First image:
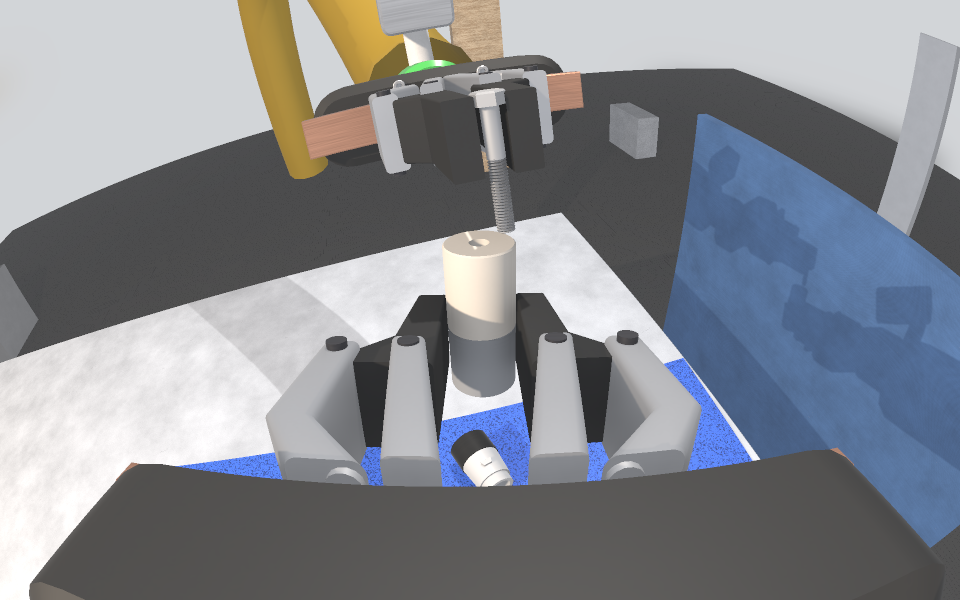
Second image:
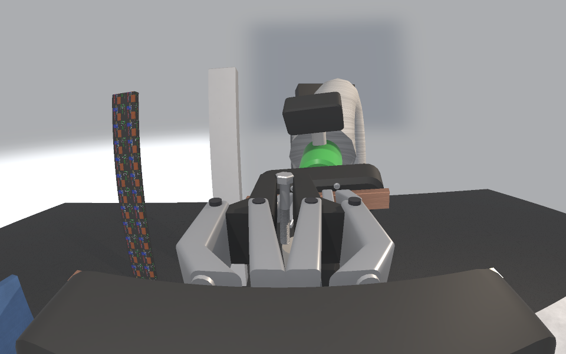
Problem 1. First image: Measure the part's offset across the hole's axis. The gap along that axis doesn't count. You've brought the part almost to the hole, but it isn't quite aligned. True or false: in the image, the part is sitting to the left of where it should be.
False
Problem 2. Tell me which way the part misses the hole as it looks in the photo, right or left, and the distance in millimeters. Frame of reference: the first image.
Right, 7.2 millimeters
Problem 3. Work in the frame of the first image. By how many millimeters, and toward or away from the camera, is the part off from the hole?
2.2 mm away from the camera.
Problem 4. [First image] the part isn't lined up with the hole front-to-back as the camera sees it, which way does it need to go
forward, toward the camera
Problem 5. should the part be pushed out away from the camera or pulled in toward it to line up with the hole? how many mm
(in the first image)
pulled in toward the camera, 2.2 mm
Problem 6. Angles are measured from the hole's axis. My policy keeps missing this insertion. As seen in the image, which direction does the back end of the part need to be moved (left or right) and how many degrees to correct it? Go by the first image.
Right, 7 degrees
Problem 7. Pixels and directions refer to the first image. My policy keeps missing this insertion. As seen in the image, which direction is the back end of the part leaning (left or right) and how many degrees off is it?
Left, 7 degrees
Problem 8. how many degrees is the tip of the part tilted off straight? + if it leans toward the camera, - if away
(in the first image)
-2°
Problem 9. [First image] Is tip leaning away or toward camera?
away
